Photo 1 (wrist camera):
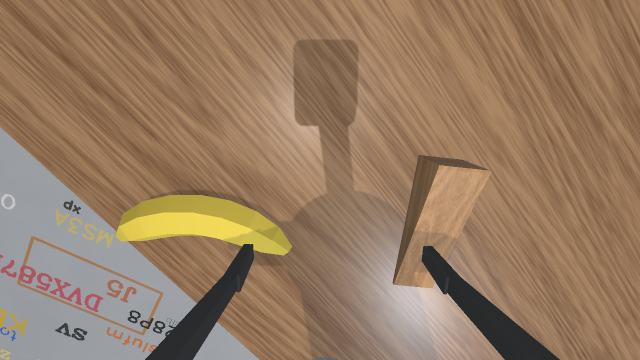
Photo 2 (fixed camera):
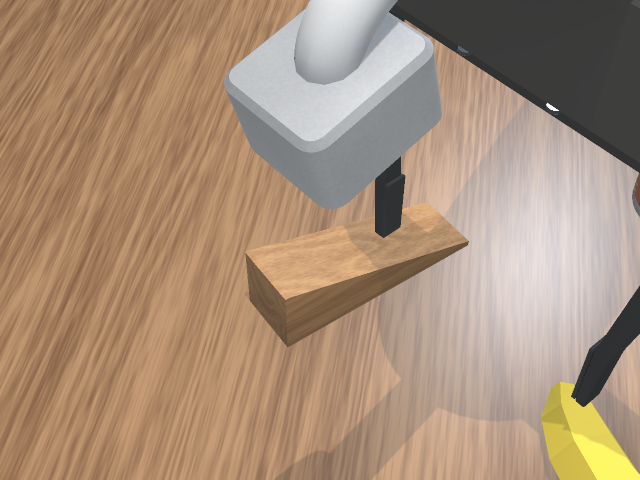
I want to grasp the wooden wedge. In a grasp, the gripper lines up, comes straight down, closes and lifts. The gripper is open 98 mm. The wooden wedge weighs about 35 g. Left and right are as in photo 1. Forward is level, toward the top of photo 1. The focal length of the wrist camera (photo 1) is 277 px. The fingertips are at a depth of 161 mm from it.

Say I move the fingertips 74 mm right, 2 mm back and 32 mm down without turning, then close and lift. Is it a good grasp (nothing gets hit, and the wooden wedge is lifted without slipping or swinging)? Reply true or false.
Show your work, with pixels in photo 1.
Open fingertips: (371, 230) and (511, 232)
Their height above the table: 12 mm
Way in: clear.
The fingers overlap it by 9 mm from their tips.
Width at the pads: 30 mm
Once gripped, the pads press on it head-on.
Weight: about 35 g
Center of mass: (435, 212), 14 mm horizontally from the middle of where it's gripped
The pads can hold that.
Answer: true

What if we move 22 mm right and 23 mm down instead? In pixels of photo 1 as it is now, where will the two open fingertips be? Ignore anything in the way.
(295, 233) and (442, 234)

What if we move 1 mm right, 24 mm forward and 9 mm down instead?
(256, 206) and (422, 208)

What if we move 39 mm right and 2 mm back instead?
(321, 254) and (488, 256)
